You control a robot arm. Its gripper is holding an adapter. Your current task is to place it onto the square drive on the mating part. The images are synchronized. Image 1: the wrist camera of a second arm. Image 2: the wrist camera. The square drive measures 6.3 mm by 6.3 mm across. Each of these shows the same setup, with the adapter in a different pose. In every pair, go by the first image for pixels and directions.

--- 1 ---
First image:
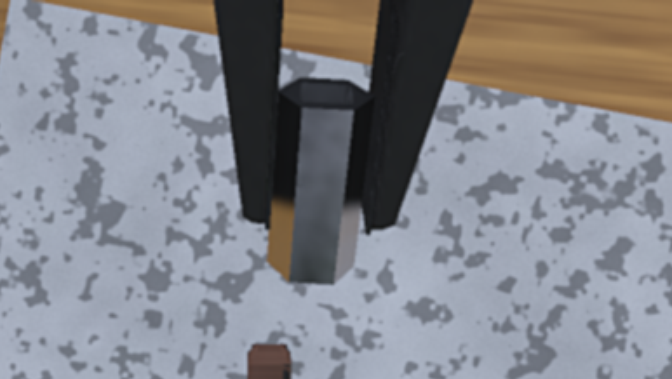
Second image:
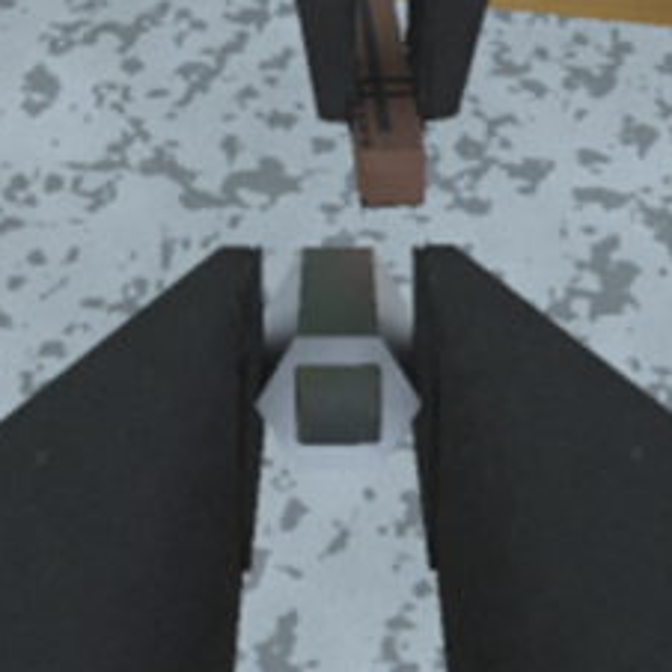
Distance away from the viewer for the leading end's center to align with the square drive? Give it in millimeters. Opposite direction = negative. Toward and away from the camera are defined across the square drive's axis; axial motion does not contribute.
-6

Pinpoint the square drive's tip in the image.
[269, 347]

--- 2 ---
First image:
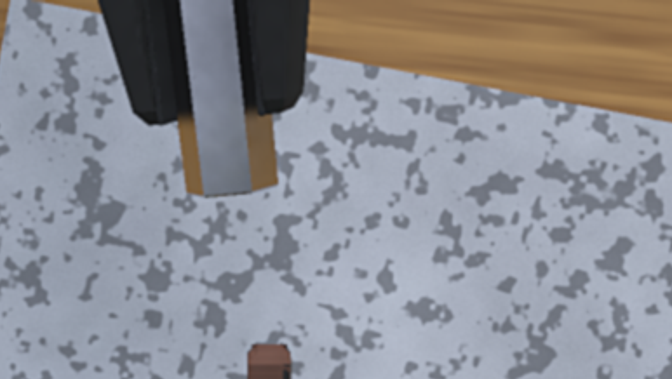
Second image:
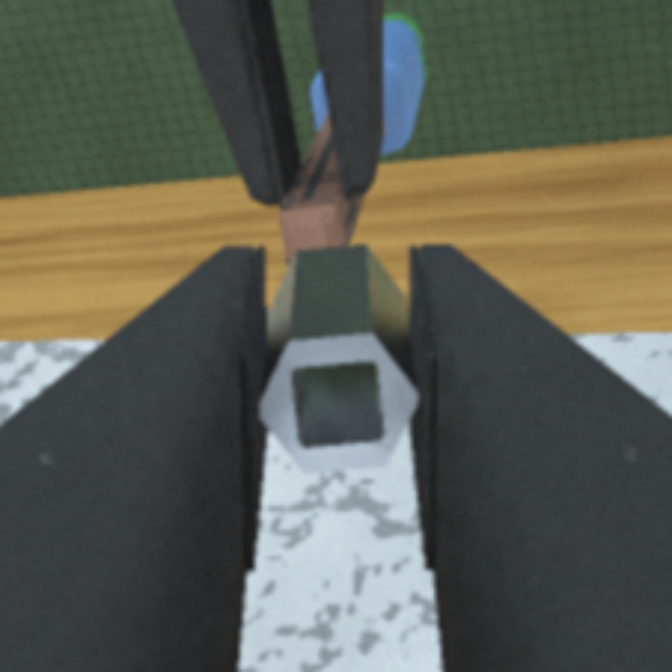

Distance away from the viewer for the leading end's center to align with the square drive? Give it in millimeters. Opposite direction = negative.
0

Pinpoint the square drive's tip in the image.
[269, 347]

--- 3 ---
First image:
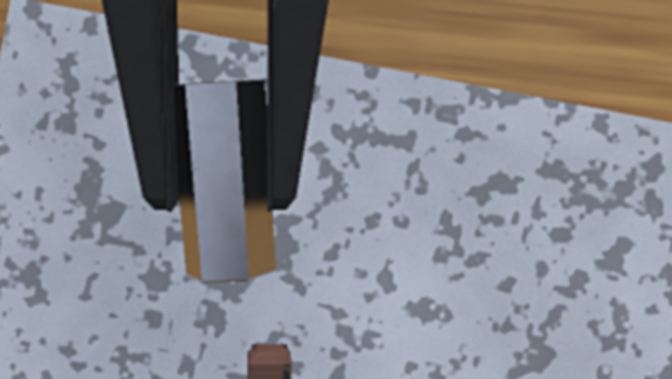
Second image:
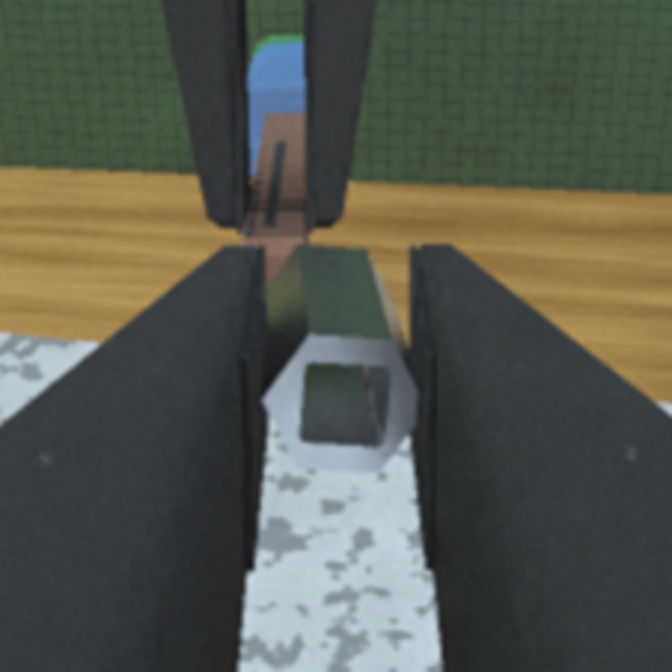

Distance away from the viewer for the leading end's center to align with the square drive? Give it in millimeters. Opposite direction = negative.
0

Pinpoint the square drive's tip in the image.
[269, 347]

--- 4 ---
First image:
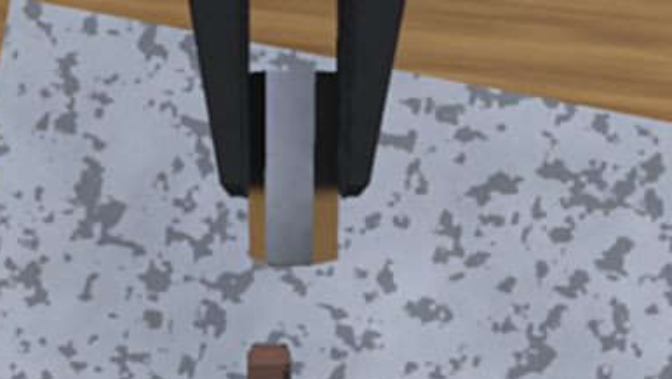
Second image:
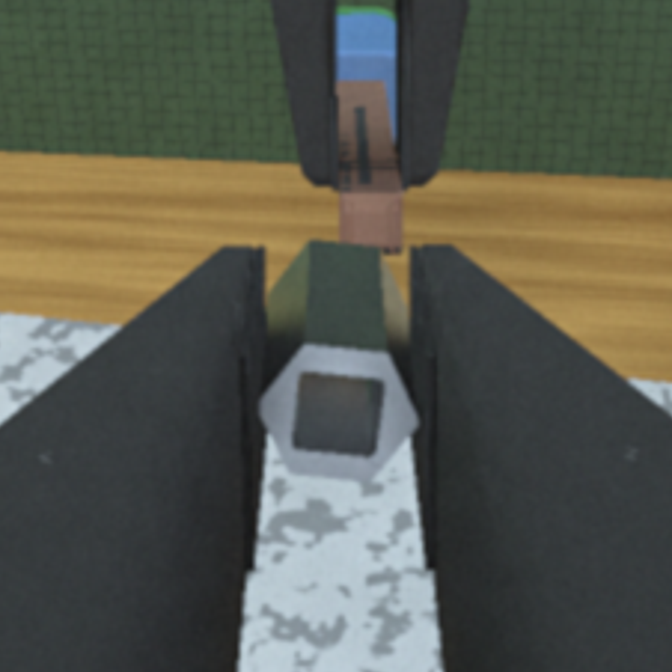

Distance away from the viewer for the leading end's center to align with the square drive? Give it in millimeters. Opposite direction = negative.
-3

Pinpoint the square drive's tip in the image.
[269, 347]

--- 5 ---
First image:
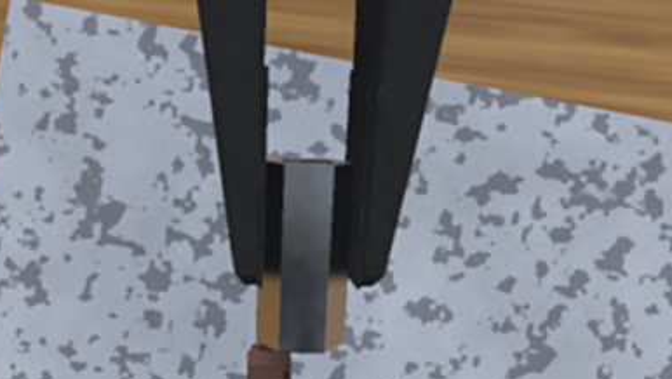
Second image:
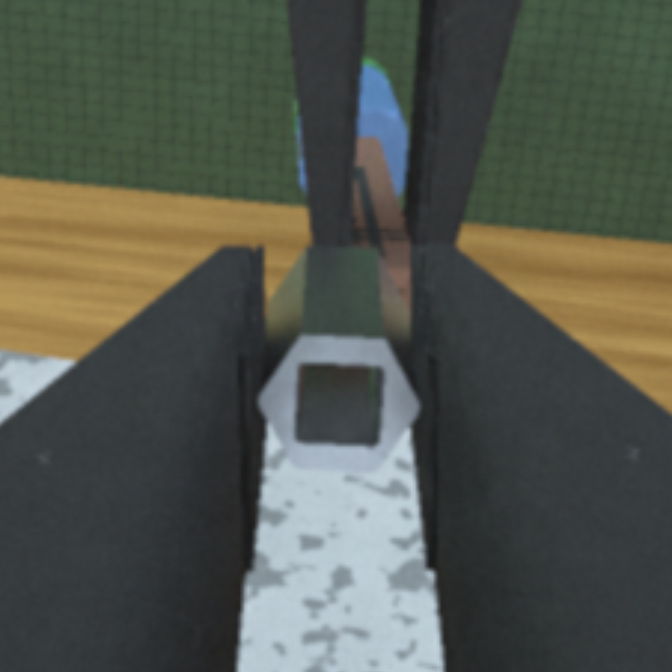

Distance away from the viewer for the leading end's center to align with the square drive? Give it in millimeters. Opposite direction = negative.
0

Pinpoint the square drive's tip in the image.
[269, 347]
